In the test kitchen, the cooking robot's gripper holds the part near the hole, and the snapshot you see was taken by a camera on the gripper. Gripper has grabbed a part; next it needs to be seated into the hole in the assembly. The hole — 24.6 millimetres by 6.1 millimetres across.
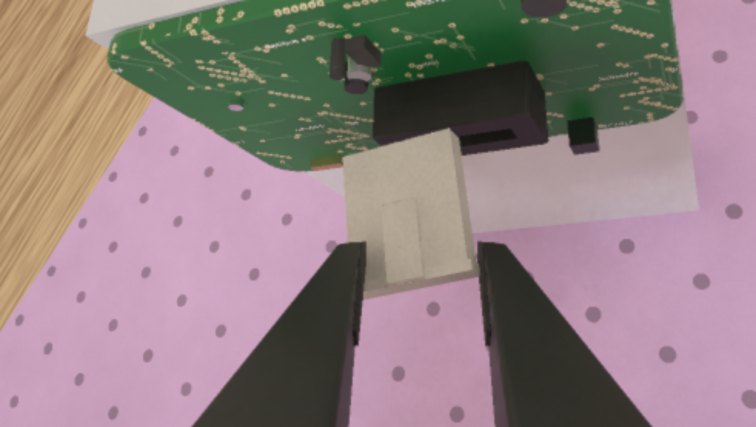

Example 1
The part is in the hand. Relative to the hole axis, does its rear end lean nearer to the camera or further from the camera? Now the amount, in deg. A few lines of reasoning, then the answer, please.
If it were straight, the part would be seen about 68° from end-on
It's seen about 66° from end-on
Its rear end leans 68 - 66 = 2° nearer to the camera, so its leading end points further from the camera
Final answer: Nearer, 2°

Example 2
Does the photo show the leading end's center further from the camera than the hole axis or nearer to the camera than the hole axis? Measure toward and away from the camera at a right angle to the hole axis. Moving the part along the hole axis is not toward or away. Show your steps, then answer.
Leading end at x=400, y=146, hole at x=461, y=141
Gap along the axis ≈ 5.6 mm
Pushed straight in, it lands at x=400, y=122
Its miss has a component of 19.5 px nearer to the camera
Scale that way ≈ 1.81 px/mm
Offset = 19.5 / 1.81 = 10.8 mm
Final answer: Nearer

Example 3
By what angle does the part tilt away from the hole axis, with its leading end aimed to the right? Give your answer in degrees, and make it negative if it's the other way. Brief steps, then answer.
Leading end at x=400, y=146
20 mm back along its center line: x=409, y=240
If it were straight, that would be at x=398, y=241
The difference has a component of 10.6 px to the right
At about 5.12 px/mm, that's 10.6 / 5.12 = 2.1 mm
Its rear end leans asin(2.1 / 20) = 6° that way, so its leading end points to the left
Final answer: -6

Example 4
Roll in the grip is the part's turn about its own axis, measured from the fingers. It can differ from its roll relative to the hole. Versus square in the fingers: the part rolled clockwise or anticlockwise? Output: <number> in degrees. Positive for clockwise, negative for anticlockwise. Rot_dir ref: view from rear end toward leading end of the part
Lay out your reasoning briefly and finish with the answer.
Across its leading end, its midline runs from x=348, y=160 to x=454, y=132
Square in the fingers, that would run from x=342, y=152 to x=457, y=141
So it's rolled about 22° anticlockwise
Final answer: -22
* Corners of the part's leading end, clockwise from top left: x=342, y=156, x=449, y=127, x=458, y=137, x=354, y=164
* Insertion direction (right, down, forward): [0.00, -0.91, 0.42]
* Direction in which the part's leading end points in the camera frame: [-0.10, -0.88, 0.45]
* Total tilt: 6°
